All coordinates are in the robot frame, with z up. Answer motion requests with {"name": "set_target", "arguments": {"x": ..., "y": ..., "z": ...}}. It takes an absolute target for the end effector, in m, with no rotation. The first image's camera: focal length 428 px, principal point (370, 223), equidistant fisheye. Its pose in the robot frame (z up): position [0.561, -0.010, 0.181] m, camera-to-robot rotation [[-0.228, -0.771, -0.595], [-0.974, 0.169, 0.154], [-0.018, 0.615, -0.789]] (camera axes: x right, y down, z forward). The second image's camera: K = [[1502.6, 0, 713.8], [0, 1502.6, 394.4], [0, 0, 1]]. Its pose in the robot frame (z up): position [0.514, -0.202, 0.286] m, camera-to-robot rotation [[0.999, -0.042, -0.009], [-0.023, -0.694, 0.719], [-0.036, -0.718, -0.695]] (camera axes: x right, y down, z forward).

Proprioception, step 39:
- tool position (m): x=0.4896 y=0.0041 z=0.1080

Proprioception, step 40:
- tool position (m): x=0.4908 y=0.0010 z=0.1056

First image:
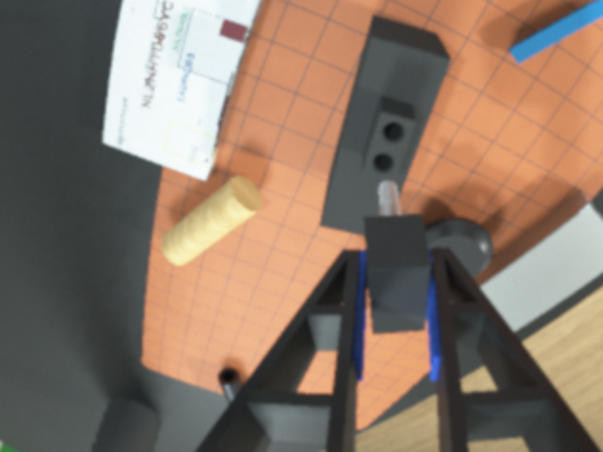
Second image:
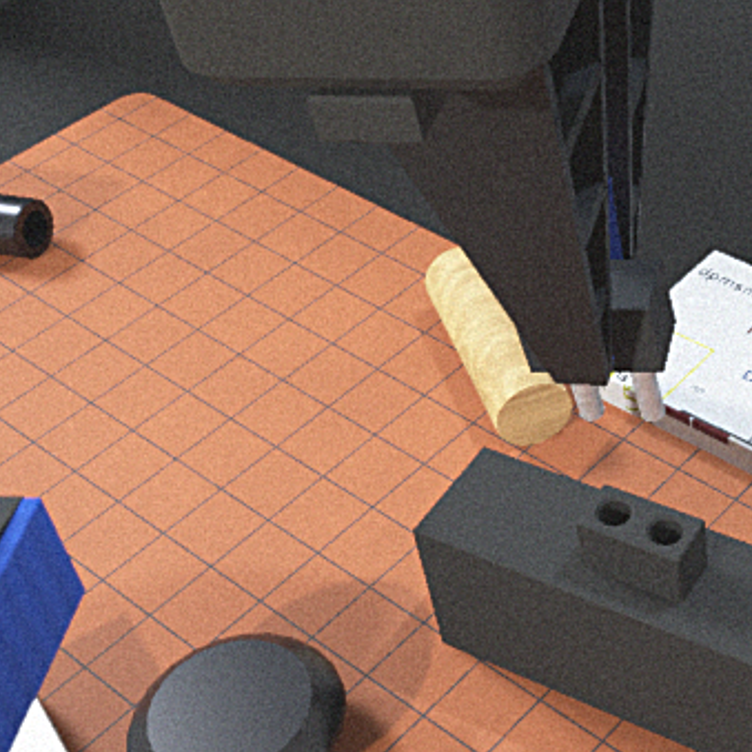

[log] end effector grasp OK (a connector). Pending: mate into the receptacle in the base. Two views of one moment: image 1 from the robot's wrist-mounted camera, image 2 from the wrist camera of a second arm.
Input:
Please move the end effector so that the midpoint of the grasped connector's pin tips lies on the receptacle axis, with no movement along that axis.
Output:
{"name": "set_target", "arguments": {"x": 0.4920, "y": 0.0003, "z": 0.1056}}
